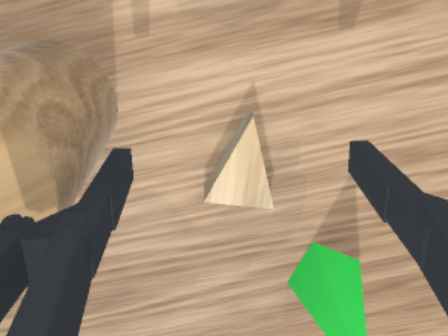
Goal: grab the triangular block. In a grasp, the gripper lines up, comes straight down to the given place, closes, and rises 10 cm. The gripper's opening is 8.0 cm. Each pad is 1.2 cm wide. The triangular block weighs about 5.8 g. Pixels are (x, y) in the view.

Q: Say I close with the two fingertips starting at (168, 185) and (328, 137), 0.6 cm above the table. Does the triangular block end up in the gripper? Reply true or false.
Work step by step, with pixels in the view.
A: Way in: clear.
The fingers overlap it by 0.6 cm from their tips.
Width at the pads: 2.4 cm
Once gripped, the pads press on it about 20° from head-on.
Weight: about 5.8 g
Center of mass: (242, 170), 0.3 cm horizontally from the middle of where it's gripped
The pads can hold that.
Answer: true
